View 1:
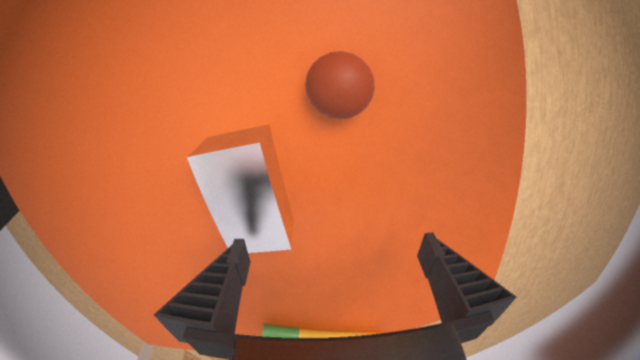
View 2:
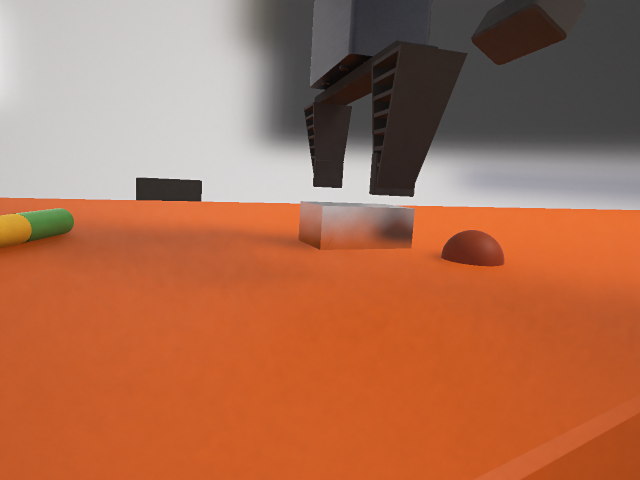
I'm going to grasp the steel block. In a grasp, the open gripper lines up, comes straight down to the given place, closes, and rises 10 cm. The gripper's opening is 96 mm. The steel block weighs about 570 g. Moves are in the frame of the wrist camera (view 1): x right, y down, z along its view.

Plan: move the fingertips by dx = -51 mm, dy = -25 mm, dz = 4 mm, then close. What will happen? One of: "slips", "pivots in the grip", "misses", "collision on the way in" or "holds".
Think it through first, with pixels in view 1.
Open fingertips: [170, 202] and [329, 202]
Their height above the table: 21 mm
Way in: clear.
The fingers overlap it by 6 mm from their tips.
Width at the pads: 40 mm
Once gripped, the pads press on it about 5° from head-on.
Weight: about 570 g
Center of mass: [247, 193], 2 mm horizontally from the middle of where it's gripped
The pads can hold that.
Answer: holds

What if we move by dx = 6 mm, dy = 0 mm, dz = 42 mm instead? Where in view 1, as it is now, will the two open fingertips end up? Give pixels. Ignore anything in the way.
[273, 234] and [406, 230]
